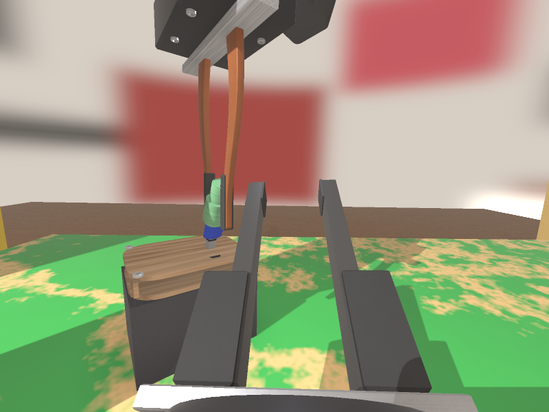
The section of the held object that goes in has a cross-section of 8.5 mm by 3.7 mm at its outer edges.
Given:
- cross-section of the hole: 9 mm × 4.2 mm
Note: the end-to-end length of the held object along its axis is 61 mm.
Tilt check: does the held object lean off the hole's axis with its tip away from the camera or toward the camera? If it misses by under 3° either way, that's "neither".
Away
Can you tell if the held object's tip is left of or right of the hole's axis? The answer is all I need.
Left
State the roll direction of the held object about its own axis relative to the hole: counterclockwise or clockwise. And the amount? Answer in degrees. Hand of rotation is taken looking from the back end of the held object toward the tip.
Can't tell exactly from this view: somewhere between 11° clockwise and 32° counterclockwise. I'd look again from closer, or from another side.
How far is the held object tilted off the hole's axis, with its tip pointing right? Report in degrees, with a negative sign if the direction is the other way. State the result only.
-9
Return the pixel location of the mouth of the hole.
(215, 256)
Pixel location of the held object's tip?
(210, 247)
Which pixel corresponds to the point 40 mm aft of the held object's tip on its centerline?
(218, 208)
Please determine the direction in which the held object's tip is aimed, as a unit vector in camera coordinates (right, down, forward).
[-0.28, 0.79, 0.55]
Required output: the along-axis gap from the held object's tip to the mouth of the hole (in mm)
7.1 mm
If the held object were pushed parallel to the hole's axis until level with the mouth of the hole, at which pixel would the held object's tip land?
(210, 255)
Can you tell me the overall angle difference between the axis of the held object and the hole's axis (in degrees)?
29°
